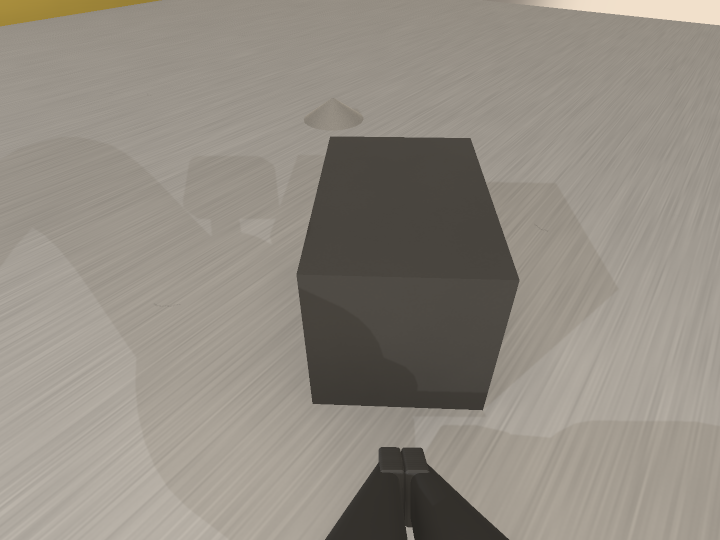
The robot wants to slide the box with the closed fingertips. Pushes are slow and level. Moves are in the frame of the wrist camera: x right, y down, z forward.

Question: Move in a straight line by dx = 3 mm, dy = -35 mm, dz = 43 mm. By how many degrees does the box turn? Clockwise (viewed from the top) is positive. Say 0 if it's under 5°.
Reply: 0

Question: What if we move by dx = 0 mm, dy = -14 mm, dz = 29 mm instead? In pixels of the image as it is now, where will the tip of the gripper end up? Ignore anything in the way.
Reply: (393, 396)
